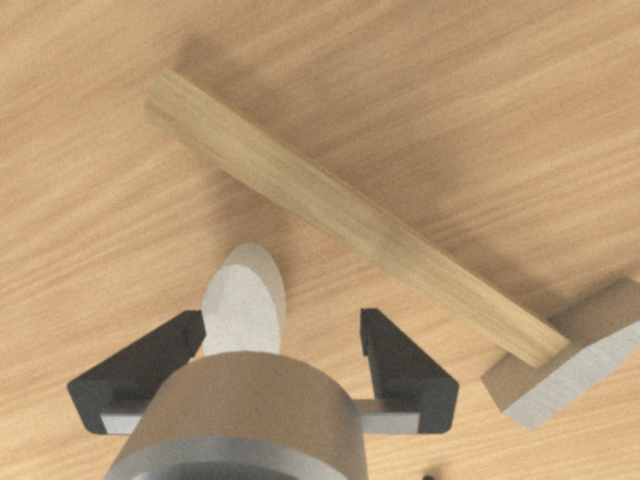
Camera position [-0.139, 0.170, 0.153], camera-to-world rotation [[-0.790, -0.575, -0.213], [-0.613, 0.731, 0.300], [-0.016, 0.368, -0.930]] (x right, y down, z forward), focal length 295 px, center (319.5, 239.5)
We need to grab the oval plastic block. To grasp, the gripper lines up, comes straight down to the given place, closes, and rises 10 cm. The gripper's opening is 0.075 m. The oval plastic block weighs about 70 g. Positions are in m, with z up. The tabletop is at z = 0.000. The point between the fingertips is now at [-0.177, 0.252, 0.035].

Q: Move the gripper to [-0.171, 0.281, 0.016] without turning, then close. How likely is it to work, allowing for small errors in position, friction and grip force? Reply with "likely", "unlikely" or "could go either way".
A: likely

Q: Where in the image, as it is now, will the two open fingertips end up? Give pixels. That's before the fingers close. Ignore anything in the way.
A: [182, 328] and [313, 327]

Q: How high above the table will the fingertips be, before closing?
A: 0.016 m

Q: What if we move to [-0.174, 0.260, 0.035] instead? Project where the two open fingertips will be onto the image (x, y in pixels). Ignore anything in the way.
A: [191, 329] and [345, 327]

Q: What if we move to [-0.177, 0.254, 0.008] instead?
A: [221, 293] and [352, 292]

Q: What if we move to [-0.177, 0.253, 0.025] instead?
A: [211, 311] and [356, 309]

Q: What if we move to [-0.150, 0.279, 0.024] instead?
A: [141, 314] and [283, 313]

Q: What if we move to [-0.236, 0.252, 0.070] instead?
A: [295, 445] and [476, 445]
